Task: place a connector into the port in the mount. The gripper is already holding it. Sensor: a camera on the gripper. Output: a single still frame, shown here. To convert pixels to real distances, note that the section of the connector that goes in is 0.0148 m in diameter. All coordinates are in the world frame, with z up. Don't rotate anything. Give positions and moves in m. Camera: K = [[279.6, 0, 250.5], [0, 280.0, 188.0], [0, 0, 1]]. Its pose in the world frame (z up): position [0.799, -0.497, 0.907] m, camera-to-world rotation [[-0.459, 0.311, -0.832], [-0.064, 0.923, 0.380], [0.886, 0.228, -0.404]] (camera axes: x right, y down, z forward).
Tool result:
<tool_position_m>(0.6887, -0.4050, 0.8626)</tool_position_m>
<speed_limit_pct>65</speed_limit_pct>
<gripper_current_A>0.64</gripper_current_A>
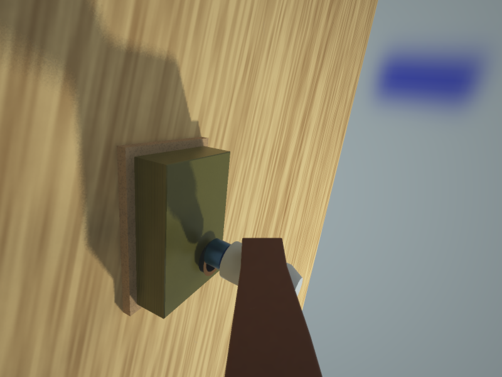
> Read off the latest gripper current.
0.64 A
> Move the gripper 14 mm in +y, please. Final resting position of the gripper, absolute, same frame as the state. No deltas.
(0.6887, -0.3910, 0.8626)
